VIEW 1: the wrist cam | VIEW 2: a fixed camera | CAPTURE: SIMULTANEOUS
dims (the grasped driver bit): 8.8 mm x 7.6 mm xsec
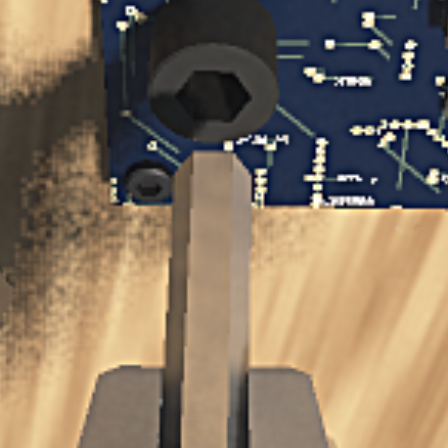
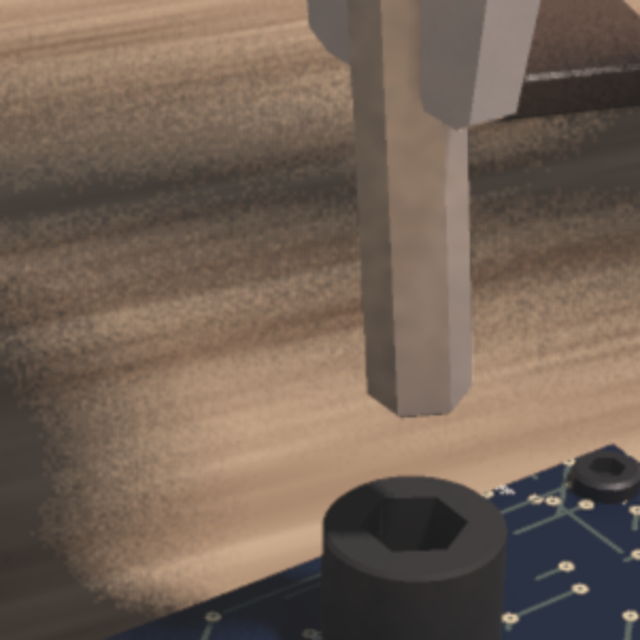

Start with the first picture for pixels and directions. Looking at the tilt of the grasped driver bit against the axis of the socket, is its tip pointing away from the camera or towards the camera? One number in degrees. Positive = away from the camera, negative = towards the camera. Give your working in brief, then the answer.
If it were straight, the grasped driver bit would be seen about 44° from end-on
It's seen about 48° from end-on
Its tail end leans 48 - 44 = 4° away from the camera, so its tip points towards the camera
Answer: -4
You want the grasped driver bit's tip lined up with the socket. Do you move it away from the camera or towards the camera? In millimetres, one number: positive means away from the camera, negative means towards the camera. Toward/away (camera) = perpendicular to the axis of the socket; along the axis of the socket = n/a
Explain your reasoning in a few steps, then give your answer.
The first picture: tip at (212, 171), socket at (213, 96)
The second picture: tip at (420, 394), socket at (414, 523)
Let g be the gap along the axis, d the offset away from the first picture's camera, and s the offset to the right in the first picture
s ≈ 0.1 mm
In the first picture it looks 8.5 mm out along the axis: 0.66 g + 0.75 d = 8.5
In the second picture it looks 10.7 mm out along the axis: 0.82 g - 0.34 d - 0.45 s = 10.7
Solving: g = 13.0 mm, d = -0.1 mm
Answer: 0.1
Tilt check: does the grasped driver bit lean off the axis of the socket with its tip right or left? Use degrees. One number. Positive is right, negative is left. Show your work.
Tip at (212, 171)
30 mm back along its center line: (206, 392)
If it were straight, that would be at (209, 381)
The difference has a component of 3.5 px left
At about 10.06 px/mm, that's 3.5 / 10.06 = 0.3 mm
Its tail end leans asin(0.3 / 30) = 1° that way, so its tip points right
Answer: 1
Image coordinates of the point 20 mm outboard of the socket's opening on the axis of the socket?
(211, 215)
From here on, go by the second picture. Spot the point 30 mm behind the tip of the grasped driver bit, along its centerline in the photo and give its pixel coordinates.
(408, 65)
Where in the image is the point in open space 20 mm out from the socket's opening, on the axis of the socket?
(421, 321)
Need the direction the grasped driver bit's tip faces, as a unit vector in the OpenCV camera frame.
[0.03, 0.84, 0.55]
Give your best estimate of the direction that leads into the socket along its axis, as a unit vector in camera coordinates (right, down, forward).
[-0.03, 0.85, 0.53]
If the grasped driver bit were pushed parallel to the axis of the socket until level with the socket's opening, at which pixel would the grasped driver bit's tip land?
(415, 524)
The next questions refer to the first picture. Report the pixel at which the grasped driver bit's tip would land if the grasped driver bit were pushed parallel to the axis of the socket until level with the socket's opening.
(214, 96)
